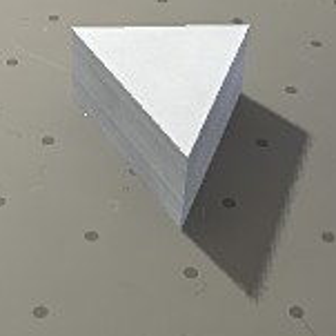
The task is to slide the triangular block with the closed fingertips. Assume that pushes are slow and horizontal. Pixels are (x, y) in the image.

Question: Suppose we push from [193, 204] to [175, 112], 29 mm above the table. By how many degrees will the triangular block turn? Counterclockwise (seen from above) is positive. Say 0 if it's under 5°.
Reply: 0
